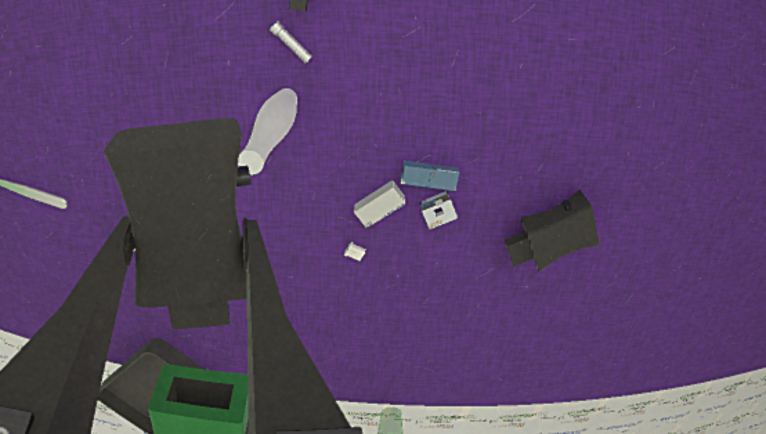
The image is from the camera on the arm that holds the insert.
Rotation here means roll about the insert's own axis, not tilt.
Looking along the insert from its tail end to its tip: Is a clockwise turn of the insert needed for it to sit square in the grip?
yes
